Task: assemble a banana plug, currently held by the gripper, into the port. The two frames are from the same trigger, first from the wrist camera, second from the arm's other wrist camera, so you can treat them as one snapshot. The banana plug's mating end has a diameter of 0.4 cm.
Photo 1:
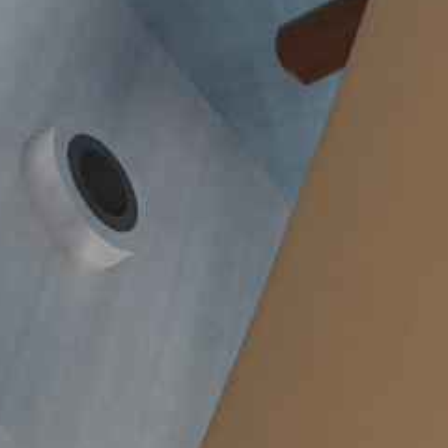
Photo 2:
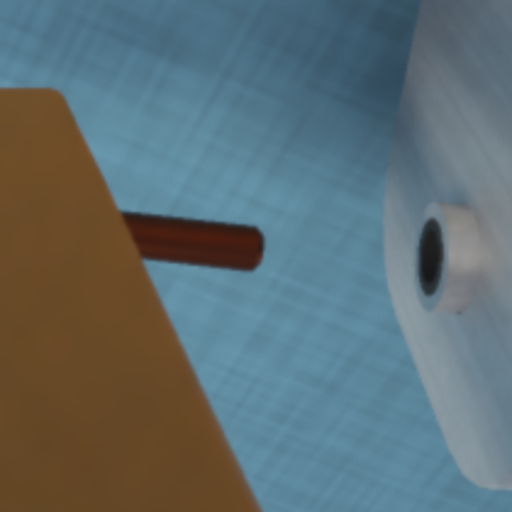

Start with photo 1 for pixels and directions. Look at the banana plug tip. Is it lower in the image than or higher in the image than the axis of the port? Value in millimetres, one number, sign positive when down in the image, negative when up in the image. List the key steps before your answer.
Tip at x=287, y=59, port at x=103, y=183
Gap along the axis ≈ 13.9 mm
Pushed straight in, it lands at x=98, y=172
Its miss has a component of 11.2 px up in the image
Scale that way ≈ 16.55 px/mm
Offset = 11.2 / 16.55 = 0.7 mm
So: -0.7
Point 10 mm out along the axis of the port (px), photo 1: x=237, y=102
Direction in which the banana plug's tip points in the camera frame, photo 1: [-0.87, 0.46, 0.17]
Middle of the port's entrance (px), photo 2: x=430, y=257
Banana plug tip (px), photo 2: x=260, y=249
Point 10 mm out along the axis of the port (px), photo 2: x=309, y=250
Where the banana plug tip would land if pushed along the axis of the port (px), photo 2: x=427, y=259
